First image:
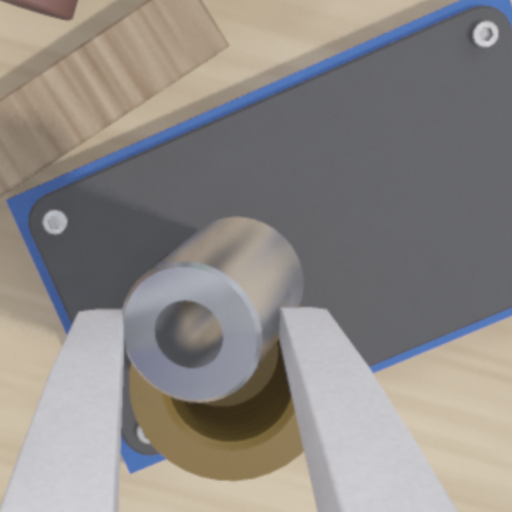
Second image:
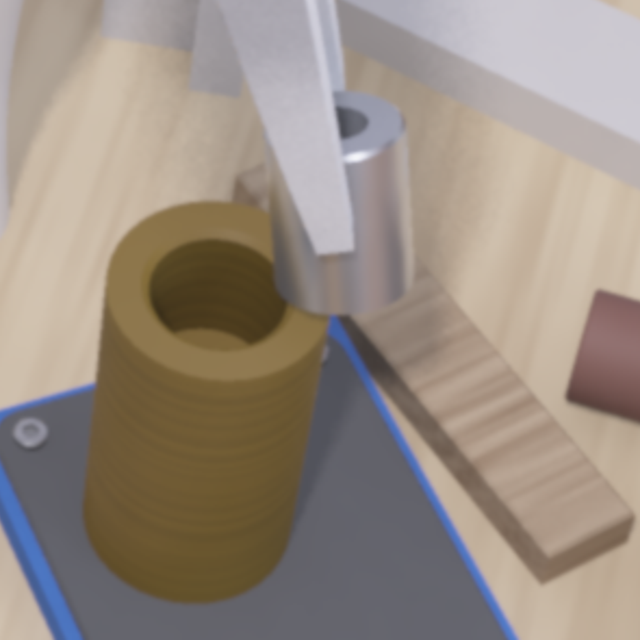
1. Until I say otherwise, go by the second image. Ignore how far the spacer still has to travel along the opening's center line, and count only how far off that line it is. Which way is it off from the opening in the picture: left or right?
Right

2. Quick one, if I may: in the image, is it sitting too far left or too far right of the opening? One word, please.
right

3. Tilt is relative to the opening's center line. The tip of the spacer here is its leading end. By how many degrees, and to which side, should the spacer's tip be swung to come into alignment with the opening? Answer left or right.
11 degrees, left

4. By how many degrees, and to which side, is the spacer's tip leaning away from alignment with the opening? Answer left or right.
11 degrees, right

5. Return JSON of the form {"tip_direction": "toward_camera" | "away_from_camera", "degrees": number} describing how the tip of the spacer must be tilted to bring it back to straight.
{"tip_direction": "away_from_camera", "degrees": 19}

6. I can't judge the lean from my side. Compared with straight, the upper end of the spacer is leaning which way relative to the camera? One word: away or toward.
away

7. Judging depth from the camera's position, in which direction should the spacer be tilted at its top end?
Toward the camera's position
